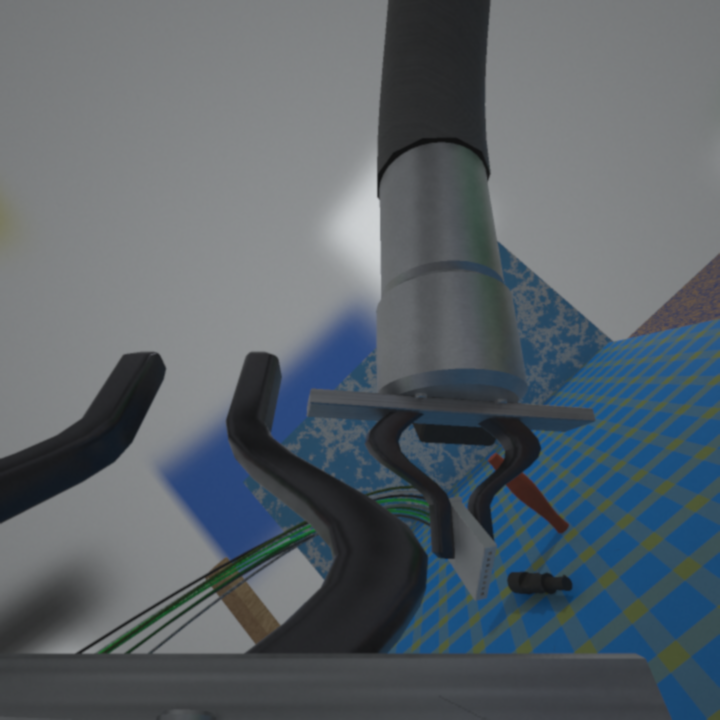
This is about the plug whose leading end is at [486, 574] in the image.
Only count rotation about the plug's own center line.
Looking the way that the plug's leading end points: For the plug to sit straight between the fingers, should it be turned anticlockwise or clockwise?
Anticlockwise
